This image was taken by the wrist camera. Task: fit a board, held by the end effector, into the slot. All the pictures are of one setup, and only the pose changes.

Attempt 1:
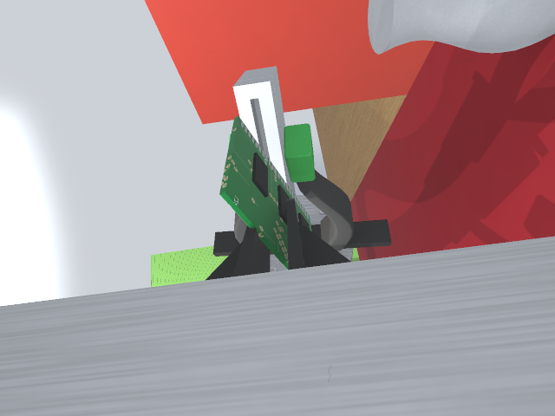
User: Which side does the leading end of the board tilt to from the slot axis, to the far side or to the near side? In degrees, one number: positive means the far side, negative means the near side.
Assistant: -3
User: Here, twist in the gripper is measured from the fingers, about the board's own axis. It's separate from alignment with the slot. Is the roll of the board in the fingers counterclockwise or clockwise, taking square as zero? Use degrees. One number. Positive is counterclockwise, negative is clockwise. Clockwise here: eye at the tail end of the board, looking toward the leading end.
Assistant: 21
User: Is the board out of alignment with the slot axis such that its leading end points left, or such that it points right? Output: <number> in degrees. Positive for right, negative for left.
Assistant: -7
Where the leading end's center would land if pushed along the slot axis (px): [277, 168]
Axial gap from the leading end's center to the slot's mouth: 3.2 mm

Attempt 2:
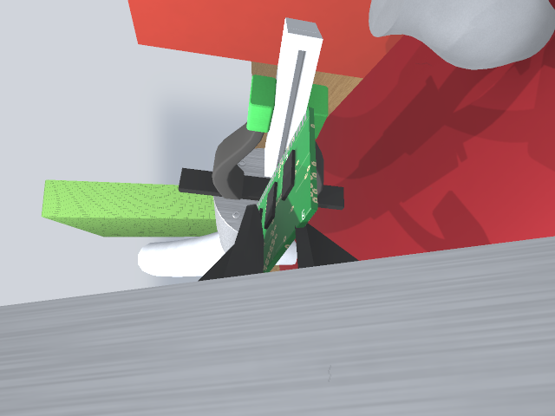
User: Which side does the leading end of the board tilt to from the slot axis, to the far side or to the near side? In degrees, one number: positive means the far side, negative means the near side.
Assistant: -6
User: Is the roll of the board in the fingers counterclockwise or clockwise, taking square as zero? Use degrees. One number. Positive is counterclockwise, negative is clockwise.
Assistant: -31
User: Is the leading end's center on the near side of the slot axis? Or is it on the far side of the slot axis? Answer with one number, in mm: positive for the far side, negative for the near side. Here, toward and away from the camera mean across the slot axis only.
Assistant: 5.4
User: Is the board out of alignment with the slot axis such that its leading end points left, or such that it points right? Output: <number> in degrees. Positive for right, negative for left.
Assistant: 5
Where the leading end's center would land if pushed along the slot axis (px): [278, 131]
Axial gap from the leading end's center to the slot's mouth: 24.1 mm

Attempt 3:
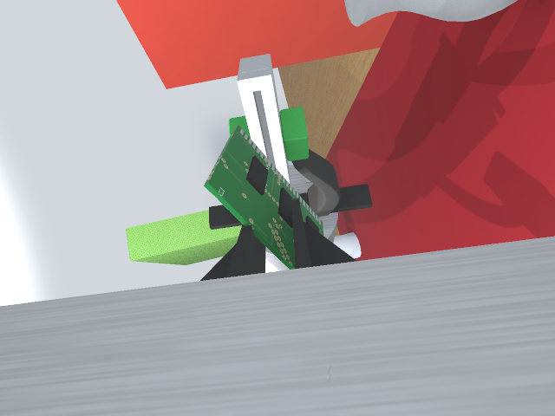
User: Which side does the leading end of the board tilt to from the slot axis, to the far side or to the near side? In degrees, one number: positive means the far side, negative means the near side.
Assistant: 9
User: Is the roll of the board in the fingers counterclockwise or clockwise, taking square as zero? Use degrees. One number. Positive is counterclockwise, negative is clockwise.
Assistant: 29
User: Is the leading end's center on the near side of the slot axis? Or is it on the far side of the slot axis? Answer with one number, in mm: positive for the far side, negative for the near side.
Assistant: 0.4
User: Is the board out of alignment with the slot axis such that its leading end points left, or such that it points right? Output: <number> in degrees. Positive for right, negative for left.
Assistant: 5
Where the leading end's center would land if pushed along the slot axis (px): [280, 151]
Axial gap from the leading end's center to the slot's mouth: 17.6 mm

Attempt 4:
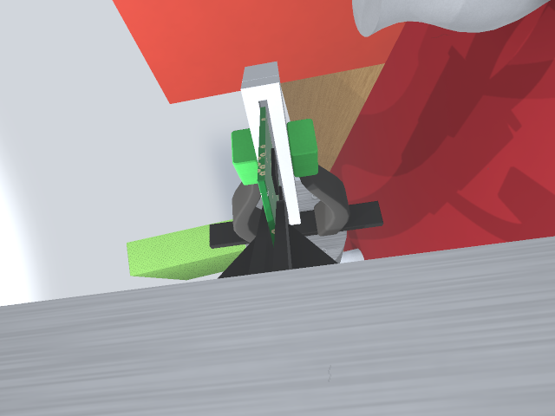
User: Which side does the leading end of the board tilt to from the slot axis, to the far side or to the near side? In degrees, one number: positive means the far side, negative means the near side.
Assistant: 0
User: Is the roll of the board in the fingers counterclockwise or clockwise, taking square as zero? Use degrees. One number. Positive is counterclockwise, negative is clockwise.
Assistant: 0
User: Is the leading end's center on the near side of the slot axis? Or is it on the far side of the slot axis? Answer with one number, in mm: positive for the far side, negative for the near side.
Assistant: 0.0
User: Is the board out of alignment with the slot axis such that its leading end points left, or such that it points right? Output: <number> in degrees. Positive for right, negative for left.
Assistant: 0
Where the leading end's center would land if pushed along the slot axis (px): [275, 167]
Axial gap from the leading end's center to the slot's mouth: 3.7 mm

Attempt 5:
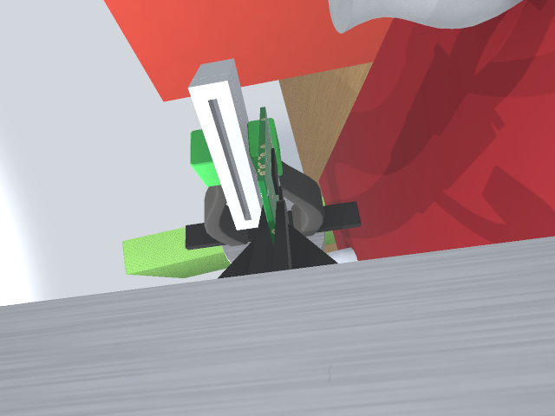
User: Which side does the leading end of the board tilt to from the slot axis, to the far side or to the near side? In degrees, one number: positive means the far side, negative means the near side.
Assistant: 0
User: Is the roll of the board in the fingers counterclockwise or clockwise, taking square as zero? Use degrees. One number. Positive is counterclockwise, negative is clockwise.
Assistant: 0
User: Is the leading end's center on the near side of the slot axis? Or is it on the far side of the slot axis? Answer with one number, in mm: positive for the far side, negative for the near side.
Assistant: 0.4
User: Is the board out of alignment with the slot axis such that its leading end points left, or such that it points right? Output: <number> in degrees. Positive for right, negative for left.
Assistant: 0
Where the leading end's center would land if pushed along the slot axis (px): [275, 172]
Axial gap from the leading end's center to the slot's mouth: 0.4 mm
